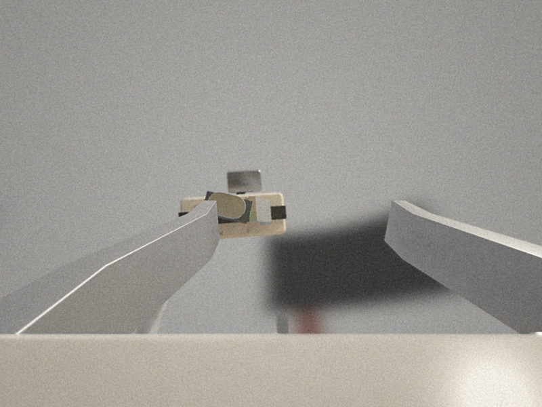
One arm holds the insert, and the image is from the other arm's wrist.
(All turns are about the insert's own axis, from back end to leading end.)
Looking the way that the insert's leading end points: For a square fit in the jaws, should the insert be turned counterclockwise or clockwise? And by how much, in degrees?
Clockwise, 16.7 degrees

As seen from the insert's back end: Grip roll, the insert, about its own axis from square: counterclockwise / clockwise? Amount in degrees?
Counterclockwise, 16.7 degrees

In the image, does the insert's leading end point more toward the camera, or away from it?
Toward
